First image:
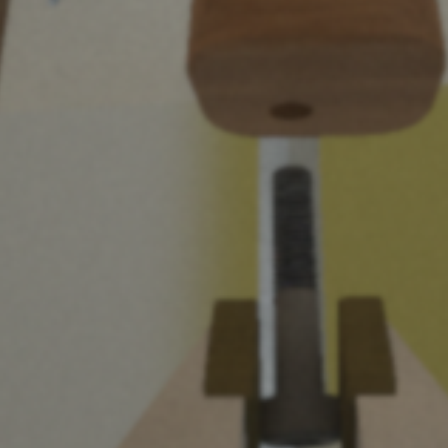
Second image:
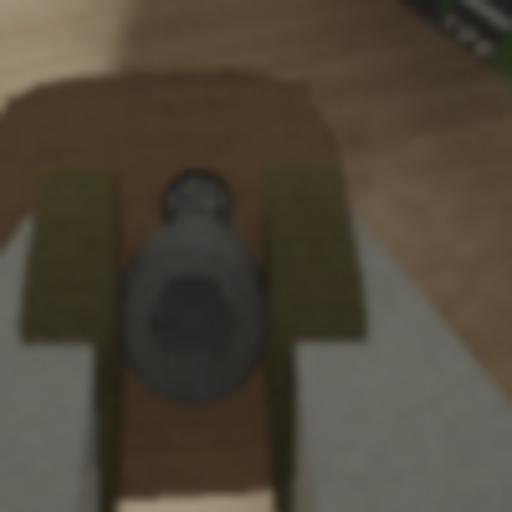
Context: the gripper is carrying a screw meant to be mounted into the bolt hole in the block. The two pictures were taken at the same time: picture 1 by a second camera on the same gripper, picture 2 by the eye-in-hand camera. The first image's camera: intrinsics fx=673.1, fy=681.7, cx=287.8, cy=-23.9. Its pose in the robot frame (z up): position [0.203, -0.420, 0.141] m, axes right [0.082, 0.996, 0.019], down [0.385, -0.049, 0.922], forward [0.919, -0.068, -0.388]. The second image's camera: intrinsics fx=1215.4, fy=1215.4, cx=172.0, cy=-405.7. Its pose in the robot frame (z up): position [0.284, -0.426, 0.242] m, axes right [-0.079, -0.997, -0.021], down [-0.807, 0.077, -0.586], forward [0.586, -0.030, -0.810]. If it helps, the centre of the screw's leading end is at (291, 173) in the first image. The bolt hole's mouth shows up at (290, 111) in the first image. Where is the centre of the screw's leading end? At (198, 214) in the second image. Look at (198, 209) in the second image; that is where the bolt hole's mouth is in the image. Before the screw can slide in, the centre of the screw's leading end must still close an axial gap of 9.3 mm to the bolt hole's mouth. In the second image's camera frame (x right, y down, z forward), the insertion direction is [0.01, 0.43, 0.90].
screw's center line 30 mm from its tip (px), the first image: (300, 428)
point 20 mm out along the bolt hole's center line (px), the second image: (199, 217)
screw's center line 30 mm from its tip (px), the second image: (193, 313)
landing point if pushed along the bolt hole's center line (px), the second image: (198, 210)
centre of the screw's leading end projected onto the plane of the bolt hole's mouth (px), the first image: (290, 111)
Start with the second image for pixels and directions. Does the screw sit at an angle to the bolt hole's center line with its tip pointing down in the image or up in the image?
up
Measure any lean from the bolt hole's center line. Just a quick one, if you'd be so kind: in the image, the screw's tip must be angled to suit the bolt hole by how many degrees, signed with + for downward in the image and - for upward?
+9°
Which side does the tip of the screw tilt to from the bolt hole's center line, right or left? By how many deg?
right, 1°
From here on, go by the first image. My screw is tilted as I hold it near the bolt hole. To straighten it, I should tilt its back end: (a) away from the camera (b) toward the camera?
a
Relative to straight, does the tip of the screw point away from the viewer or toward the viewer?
away
